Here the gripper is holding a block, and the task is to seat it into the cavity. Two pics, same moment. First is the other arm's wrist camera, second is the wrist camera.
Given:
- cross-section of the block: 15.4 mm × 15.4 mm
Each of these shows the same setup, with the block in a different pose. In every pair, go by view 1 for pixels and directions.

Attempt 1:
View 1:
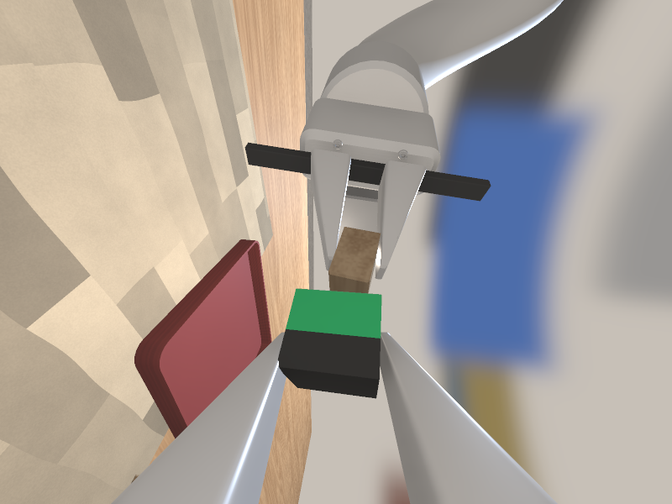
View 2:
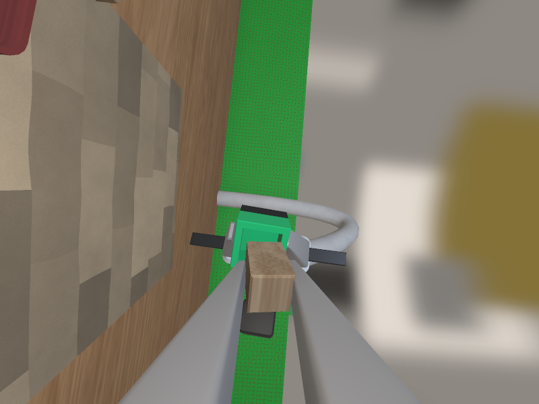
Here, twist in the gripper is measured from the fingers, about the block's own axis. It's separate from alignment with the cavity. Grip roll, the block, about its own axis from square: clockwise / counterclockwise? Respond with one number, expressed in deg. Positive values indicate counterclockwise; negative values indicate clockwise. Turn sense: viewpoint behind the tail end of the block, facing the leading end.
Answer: -6
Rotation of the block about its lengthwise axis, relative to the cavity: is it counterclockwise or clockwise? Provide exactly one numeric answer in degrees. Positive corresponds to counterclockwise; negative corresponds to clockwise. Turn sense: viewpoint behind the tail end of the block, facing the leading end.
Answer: +4
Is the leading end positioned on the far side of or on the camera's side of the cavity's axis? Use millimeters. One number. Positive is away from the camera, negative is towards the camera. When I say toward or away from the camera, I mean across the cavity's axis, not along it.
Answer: +2.1
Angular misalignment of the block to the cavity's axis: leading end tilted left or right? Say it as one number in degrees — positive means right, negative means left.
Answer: -8
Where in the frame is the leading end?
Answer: [347, 288]

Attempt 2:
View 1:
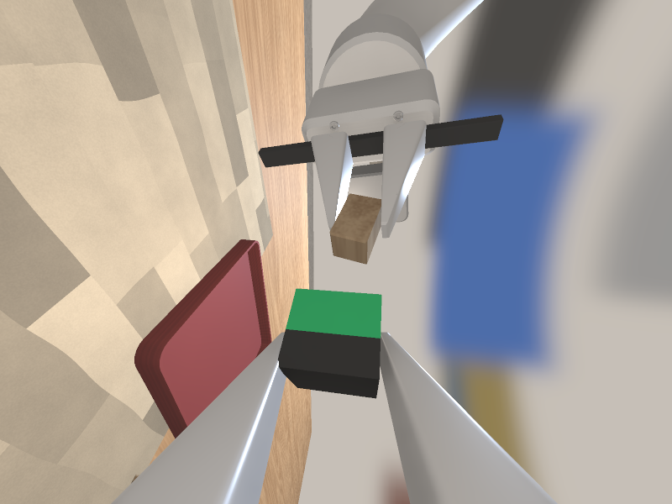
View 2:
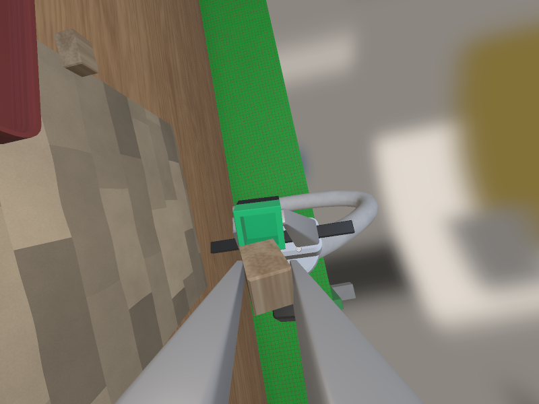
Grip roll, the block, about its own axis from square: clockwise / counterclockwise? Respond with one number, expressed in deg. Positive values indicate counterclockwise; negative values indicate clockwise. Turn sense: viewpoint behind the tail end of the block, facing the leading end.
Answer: +8
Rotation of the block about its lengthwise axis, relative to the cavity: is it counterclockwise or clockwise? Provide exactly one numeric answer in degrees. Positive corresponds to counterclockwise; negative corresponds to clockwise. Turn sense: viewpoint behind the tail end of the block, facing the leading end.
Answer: +1
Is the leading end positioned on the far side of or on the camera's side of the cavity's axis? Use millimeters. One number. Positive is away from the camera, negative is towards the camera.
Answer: -1.8
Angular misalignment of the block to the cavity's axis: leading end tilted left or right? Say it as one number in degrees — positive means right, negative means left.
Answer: -13
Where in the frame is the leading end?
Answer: [348, 250]

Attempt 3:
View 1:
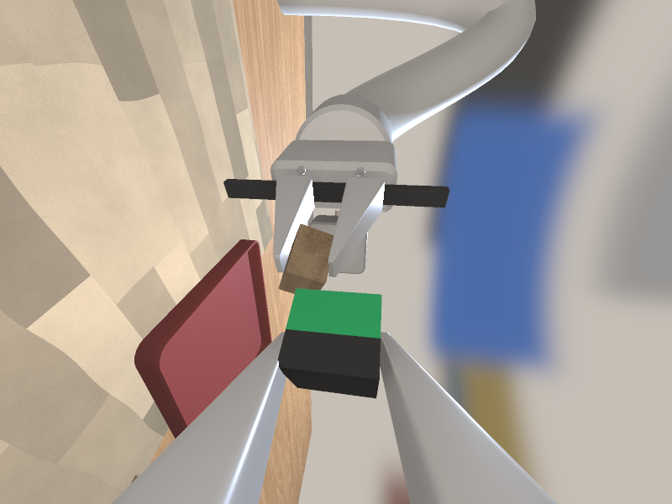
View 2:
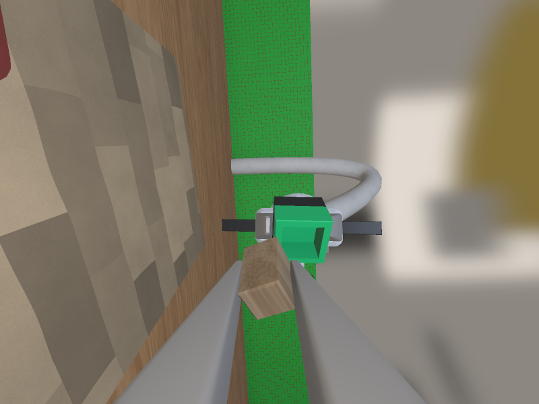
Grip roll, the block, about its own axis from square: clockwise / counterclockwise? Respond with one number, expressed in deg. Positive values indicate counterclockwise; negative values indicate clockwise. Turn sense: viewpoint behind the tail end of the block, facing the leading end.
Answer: +24
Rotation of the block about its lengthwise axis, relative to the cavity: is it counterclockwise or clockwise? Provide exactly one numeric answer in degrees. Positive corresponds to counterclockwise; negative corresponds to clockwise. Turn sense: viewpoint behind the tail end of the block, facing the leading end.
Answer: +26
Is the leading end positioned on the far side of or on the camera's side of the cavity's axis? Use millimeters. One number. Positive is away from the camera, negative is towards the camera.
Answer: +5.0
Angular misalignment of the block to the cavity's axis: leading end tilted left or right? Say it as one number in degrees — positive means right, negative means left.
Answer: 0
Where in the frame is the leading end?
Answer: [301, 286]

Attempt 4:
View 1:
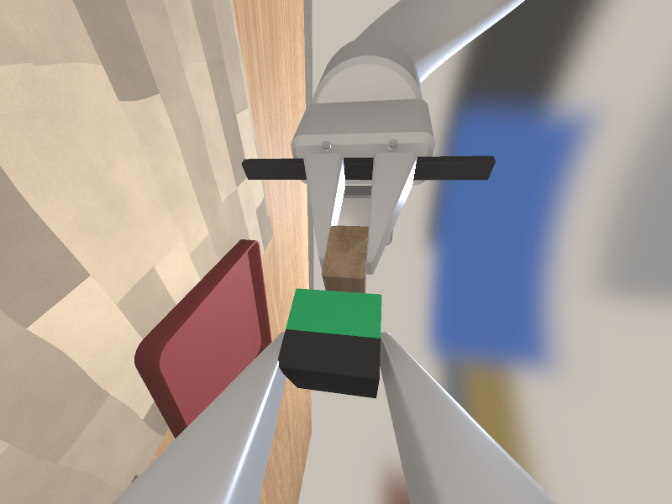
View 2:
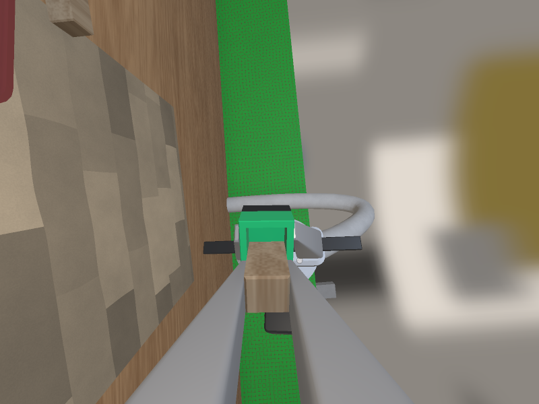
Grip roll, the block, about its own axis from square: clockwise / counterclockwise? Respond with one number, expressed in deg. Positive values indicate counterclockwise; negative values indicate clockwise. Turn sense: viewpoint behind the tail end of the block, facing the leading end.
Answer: 0
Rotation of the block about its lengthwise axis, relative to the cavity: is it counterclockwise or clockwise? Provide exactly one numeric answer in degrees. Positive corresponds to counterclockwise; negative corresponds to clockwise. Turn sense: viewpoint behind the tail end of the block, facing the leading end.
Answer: 0
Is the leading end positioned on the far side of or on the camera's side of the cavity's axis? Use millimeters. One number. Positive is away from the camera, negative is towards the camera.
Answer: 0.0
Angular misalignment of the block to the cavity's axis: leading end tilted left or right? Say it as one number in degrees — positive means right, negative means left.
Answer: 0
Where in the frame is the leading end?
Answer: [344, 287]
